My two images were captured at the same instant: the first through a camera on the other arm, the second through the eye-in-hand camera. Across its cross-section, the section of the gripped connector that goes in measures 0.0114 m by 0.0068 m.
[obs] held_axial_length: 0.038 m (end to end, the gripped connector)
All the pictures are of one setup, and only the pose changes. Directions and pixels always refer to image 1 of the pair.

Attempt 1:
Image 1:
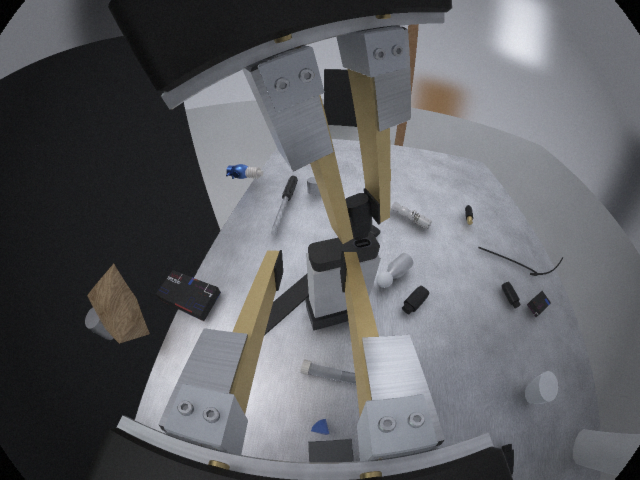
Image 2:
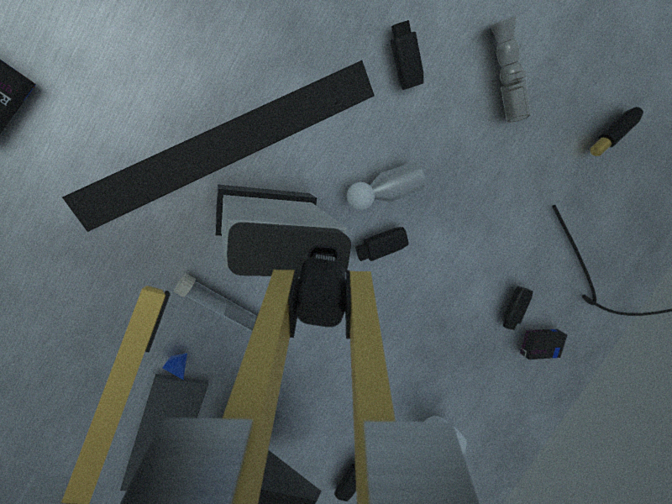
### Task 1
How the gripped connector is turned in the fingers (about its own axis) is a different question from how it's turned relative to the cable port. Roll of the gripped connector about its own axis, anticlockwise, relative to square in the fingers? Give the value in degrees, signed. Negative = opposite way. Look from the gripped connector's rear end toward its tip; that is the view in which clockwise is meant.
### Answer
-9

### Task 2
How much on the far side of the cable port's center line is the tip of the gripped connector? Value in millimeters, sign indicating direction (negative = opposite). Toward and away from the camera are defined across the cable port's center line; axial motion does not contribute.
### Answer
-1.3

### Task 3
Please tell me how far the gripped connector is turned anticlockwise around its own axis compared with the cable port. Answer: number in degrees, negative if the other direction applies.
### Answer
-1

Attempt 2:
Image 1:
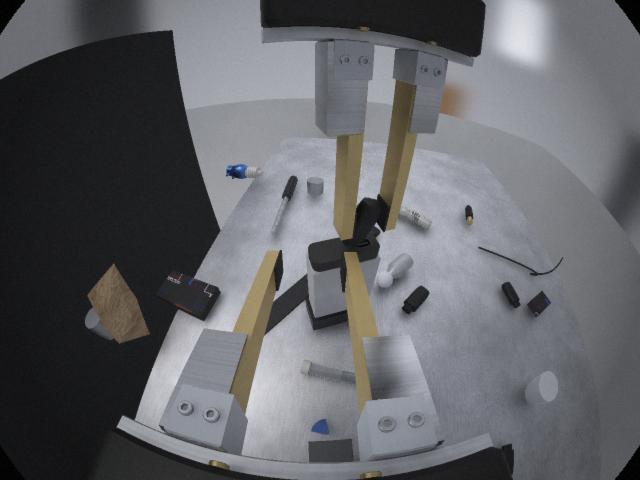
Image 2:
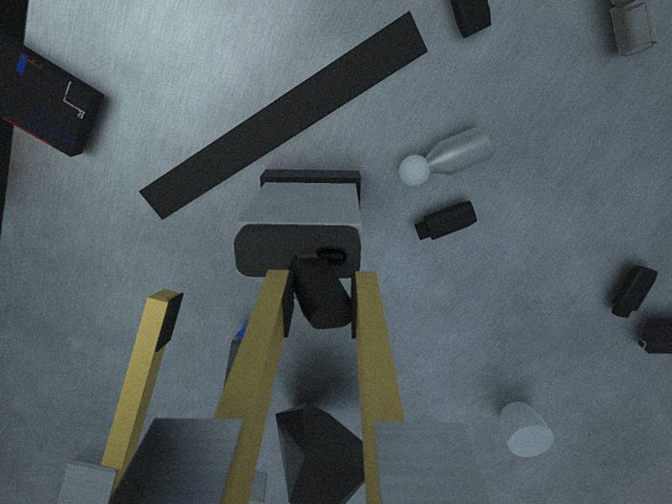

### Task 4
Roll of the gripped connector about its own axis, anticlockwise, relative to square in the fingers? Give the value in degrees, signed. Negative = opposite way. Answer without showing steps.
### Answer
-7

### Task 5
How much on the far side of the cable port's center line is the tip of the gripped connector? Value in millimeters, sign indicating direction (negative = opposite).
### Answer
-5.4

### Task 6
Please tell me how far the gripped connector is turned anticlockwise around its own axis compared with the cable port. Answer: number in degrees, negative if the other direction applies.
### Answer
-7

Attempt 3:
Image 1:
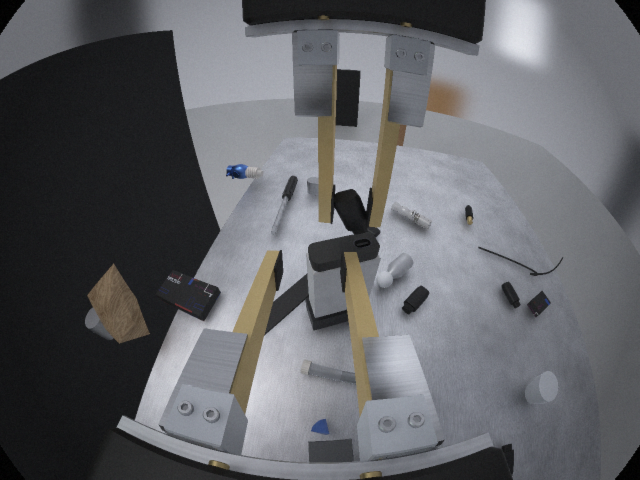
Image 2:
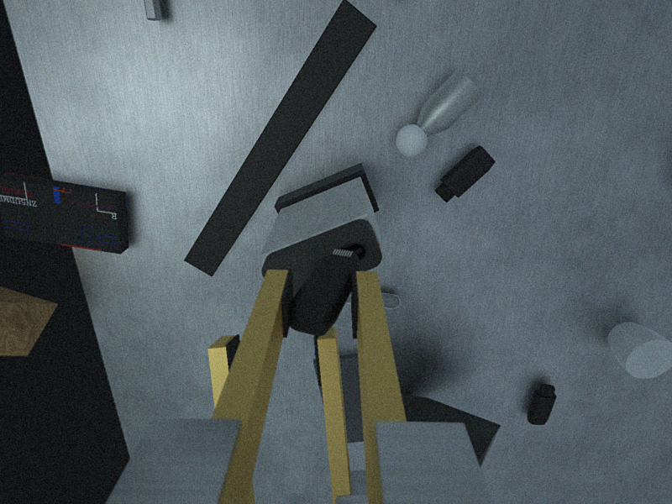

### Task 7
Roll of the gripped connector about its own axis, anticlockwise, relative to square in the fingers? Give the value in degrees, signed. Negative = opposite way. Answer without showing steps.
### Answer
+7

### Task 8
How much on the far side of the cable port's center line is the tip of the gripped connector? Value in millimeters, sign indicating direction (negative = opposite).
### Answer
+3.0

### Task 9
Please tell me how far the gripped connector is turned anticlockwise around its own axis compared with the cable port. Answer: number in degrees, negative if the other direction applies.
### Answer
-19

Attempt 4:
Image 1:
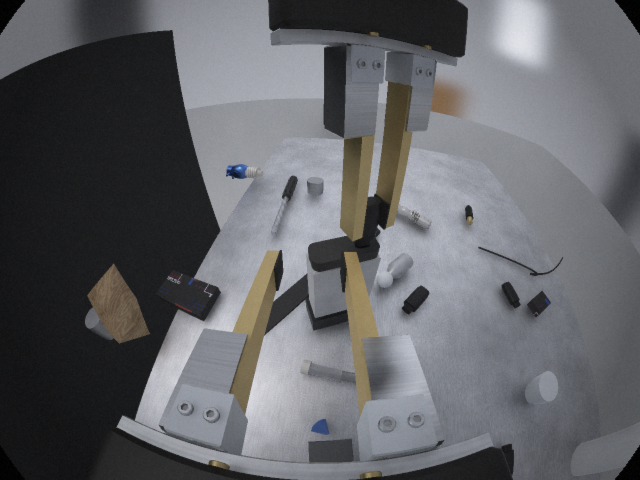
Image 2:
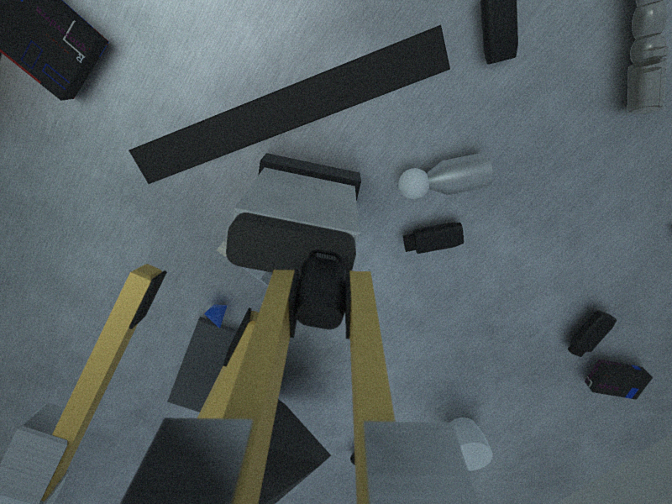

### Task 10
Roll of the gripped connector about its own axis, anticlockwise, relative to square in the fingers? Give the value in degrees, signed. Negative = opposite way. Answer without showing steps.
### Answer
-11

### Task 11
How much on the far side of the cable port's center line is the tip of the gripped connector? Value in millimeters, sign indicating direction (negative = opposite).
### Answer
0.0

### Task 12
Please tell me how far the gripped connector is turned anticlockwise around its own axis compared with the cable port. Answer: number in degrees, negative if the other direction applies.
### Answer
0

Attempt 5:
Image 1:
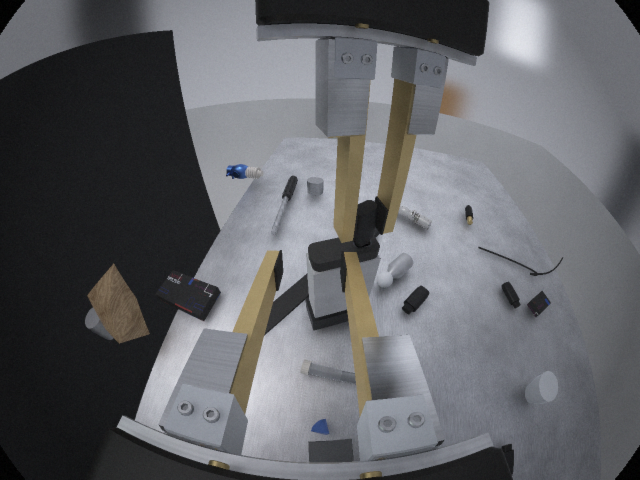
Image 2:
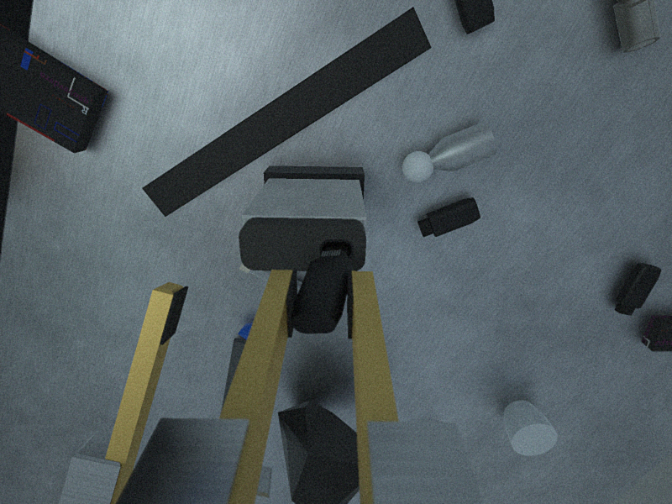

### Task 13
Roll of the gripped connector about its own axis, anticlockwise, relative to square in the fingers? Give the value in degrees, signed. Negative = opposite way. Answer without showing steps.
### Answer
+13

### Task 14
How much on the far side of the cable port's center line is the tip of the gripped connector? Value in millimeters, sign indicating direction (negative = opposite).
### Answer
-1.8

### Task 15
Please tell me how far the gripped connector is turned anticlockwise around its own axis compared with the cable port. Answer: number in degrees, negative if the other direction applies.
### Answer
+12
